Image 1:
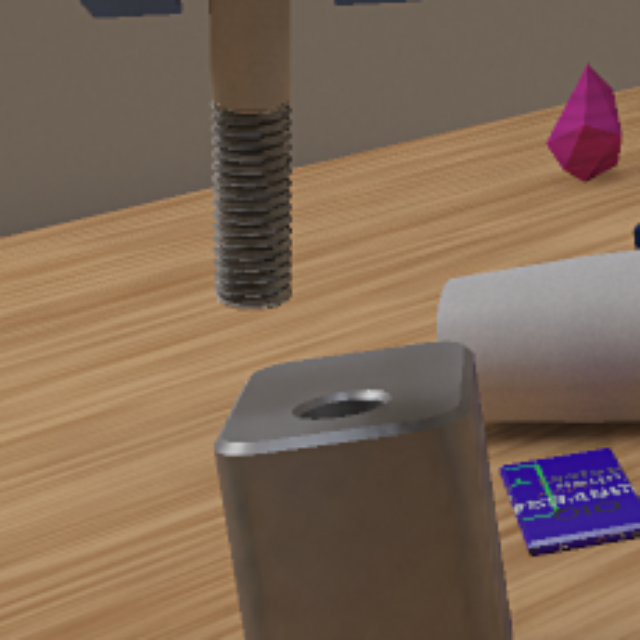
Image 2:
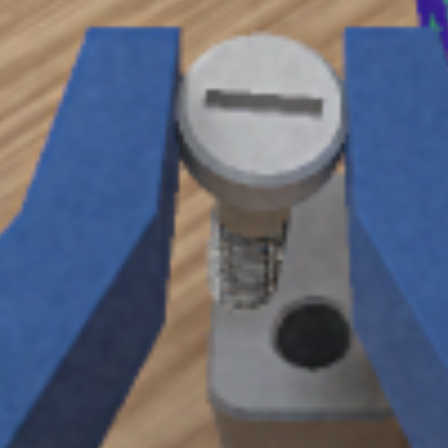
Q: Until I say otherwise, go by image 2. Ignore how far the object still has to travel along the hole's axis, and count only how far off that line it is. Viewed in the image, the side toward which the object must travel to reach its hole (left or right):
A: Right

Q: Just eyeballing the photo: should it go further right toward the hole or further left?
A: It should go further right.

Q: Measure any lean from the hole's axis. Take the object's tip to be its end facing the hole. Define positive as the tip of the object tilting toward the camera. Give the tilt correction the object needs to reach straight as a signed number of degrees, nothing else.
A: 12

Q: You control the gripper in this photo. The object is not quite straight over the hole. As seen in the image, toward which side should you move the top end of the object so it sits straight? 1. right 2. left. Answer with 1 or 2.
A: 2

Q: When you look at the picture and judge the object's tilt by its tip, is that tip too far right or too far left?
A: The tip is too far left.

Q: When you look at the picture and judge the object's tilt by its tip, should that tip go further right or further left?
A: The tip should go further right.
